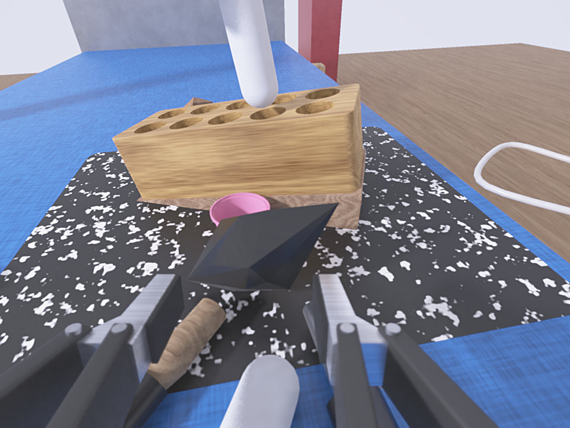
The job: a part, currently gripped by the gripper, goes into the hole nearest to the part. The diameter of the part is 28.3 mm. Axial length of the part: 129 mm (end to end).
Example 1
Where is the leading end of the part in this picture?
(263, 107)

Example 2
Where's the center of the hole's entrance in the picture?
(267, 113)

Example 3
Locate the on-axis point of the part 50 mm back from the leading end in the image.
(248, 34)

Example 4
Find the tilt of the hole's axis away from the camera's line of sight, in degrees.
75 degrees

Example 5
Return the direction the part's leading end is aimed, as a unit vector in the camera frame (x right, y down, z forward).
[0.19, 0.82, 0.54]

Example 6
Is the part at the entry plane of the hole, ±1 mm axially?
No

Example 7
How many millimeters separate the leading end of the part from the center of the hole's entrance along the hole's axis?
6.0 mm

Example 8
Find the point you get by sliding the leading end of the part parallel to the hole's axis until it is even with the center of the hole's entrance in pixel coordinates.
(265, 114)

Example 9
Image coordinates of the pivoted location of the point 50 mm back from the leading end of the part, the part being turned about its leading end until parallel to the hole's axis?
(248, 34)

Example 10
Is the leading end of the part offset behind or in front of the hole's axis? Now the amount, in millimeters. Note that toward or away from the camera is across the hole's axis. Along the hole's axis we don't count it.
Unclear from this view: somewhere between 12.0 mm in front and 1.0 mm behind. I'd look again from closer, or from another side.
